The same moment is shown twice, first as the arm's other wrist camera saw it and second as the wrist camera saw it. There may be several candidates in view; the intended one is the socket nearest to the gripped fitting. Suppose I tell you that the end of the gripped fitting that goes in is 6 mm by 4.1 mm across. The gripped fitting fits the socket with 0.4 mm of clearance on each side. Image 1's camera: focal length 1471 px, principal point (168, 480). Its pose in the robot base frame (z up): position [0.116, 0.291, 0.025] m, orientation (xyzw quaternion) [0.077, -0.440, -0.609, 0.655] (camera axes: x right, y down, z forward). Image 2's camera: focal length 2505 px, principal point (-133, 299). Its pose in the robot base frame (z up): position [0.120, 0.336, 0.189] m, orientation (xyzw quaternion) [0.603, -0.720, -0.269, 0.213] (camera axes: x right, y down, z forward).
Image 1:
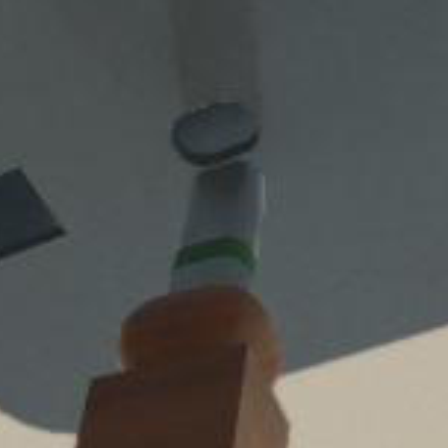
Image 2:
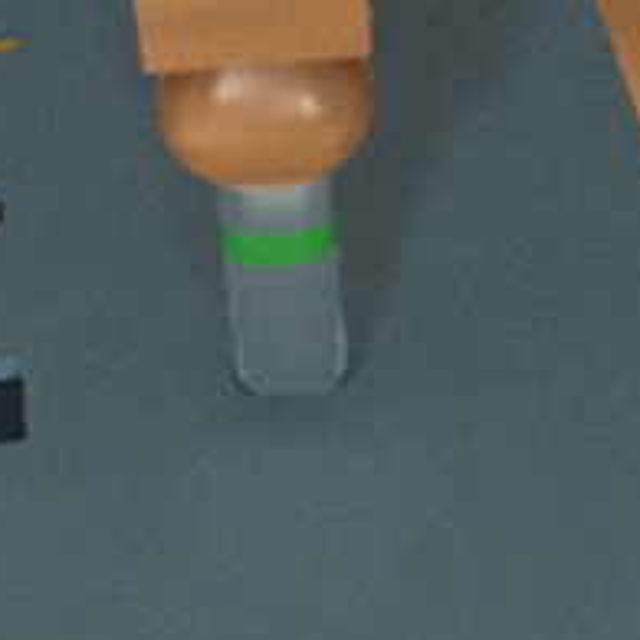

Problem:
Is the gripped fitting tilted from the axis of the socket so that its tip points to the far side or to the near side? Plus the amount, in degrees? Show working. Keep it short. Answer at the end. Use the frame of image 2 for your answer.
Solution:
Tip at (292, 371)
20 mm back along its center line: (263, 90)
If it were straight, that would be at (263, 90)
The difference has a component of 0.0 px to the far side
At about 11.28 px/mm, that's 0.0 / 11.28 = 0.0 mm
Its tail end leans asin(0.0 / 20) = 0° that way
Final answer: 0°

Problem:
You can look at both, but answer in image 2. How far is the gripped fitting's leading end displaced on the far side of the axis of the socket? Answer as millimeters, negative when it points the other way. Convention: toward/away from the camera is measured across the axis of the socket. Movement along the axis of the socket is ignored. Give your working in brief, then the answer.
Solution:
Image 2: tip at (292, 371), socket at (292, 364)
Image 1: tip at (228, 185), socket at (214, 134)
Let g be the gap along the axis, d the offset away from image 2's camera, and s the offset to the right in image 2
s ≈ 0.0 mm
In image 2 it looks -0.4 mm out along the axis: 0.74 g + 0.67 d = -0.4
In image 1 it looks 3.6 mm out along the axis: 0.57 g - 0.68 d - 0.47 s = 3.6
Solving: g = 2.4 mm, d = -3.3 mm
Final answer: -3.3

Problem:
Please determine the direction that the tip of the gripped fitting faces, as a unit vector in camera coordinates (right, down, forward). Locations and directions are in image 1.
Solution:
[0.13, -0.73, 0.67]

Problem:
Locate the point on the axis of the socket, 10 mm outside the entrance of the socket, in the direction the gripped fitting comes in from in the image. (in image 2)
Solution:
(278, 233)

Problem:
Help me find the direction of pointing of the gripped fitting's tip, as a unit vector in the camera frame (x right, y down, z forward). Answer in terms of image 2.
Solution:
[0.18, 0.75, 0.63]

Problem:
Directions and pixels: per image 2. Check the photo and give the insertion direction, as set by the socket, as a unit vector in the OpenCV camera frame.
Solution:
[0.18, 0.75, 0.63]

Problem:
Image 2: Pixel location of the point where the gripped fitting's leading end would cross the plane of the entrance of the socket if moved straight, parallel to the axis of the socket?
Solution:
(295, 402)

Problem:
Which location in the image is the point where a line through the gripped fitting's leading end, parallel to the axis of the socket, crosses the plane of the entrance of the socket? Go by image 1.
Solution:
(231, 167)
